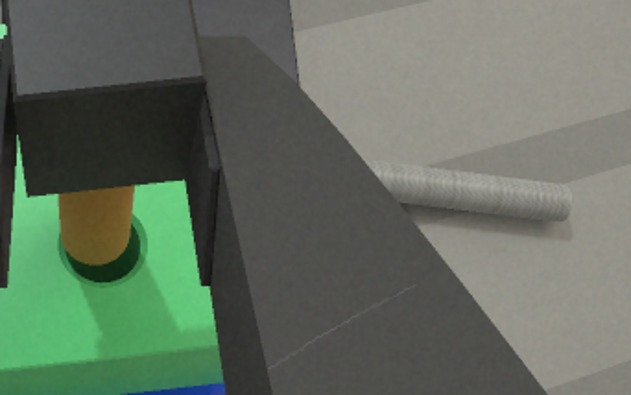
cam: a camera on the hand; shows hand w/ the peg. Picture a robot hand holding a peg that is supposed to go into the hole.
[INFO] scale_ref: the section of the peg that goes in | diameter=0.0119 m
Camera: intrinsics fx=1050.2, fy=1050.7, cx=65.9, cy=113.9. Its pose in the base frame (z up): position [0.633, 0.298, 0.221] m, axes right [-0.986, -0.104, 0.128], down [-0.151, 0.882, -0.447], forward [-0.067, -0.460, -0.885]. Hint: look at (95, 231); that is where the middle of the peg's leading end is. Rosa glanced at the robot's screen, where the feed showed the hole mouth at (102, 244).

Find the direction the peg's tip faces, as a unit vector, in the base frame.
[-0.15, -0.03, -0.99]

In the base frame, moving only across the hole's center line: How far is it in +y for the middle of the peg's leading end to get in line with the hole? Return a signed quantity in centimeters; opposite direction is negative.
0.2

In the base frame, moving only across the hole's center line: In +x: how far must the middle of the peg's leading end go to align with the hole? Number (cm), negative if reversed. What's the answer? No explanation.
-0.1

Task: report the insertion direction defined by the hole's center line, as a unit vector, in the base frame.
[-0.14, -0.03, -0.99]

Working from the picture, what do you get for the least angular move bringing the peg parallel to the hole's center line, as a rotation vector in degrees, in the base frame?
[0, 0, 0]

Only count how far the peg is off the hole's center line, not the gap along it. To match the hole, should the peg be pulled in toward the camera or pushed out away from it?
Pulled in

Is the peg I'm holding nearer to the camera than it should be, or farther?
It's farther than it should be.

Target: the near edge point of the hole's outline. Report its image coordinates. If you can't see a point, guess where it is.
(101, 280)

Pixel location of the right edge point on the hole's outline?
(140, 245)

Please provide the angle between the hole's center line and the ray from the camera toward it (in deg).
19°

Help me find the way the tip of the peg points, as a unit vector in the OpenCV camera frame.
[0.02, 0.44, 0.90]

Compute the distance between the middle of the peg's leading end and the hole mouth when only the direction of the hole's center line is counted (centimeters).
0.1 cm

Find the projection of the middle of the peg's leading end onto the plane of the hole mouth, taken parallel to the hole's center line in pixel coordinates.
(95, 234)
